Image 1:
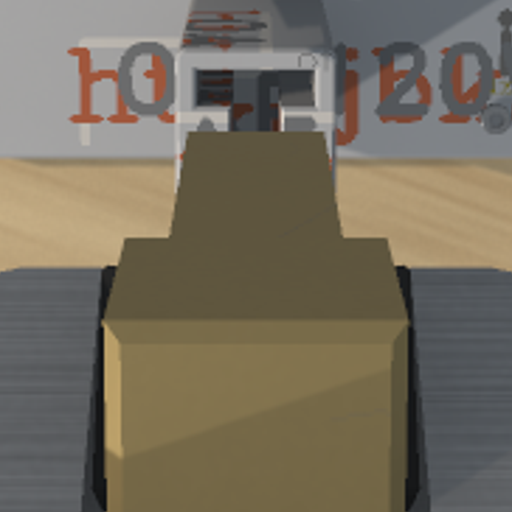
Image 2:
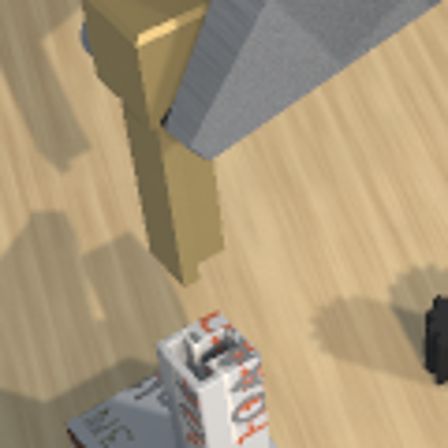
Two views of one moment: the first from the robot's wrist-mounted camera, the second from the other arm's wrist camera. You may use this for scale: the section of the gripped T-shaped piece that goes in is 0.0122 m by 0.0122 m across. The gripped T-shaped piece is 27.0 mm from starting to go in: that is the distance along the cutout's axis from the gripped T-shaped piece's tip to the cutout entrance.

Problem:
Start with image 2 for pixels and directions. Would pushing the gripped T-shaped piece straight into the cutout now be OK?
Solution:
Yes. It's lined up and straight, so slide it straight in.
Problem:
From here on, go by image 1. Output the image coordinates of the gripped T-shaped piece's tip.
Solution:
[256, 196]
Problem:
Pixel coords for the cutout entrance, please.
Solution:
[255, 127]
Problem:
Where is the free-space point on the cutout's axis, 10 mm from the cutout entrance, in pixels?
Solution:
[255, 151]
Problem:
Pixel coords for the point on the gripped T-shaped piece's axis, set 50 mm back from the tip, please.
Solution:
[255, 425]
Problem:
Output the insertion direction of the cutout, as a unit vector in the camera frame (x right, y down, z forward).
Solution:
[0.00, -0.19, 0.98]
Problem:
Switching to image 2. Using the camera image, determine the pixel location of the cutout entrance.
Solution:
[207, 349]
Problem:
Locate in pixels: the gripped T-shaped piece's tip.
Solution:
[192, 255]
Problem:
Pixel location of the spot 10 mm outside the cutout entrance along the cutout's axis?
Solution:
[202, 316]
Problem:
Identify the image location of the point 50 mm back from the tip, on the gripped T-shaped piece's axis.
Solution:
[156, 27]
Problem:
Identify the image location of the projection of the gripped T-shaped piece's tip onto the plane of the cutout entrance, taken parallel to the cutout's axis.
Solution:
[207, 349]
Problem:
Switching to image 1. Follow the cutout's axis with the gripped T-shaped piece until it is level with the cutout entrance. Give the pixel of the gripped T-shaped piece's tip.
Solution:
[256, 126]
